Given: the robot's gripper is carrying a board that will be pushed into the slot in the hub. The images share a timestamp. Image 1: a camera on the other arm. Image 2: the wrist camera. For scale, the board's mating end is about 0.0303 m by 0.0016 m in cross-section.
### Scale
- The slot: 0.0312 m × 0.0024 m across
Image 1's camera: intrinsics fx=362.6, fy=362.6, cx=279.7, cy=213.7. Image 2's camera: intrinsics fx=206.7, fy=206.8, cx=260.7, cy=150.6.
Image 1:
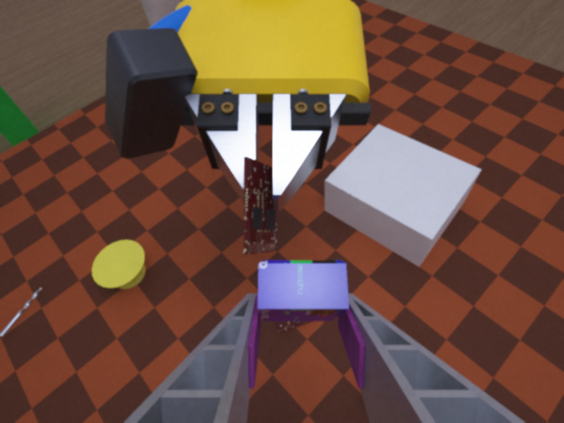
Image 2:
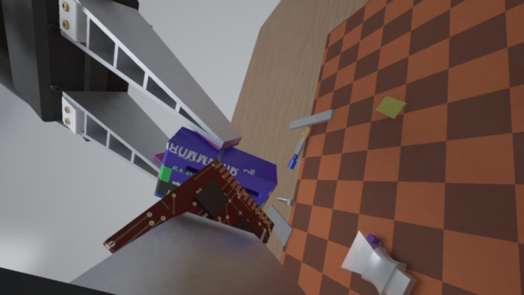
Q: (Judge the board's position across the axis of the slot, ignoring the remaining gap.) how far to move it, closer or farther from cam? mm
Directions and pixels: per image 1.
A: closer, 7.1 mm
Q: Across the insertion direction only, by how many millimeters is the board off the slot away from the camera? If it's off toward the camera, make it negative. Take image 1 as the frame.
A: +7.1 mm
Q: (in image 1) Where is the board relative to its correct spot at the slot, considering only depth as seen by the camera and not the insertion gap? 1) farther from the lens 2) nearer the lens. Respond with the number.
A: 1
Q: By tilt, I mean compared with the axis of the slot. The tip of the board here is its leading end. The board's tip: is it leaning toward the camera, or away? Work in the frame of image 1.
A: away
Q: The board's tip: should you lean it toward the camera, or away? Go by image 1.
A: toward
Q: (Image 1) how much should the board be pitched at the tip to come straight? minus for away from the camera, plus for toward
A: +18°
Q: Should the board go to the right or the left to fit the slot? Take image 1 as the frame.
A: It should go to the right.
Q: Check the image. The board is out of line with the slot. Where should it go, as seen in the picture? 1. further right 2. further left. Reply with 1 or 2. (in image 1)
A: 1
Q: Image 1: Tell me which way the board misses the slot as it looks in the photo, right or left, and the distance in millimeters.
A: Left, 8.5 millimeters
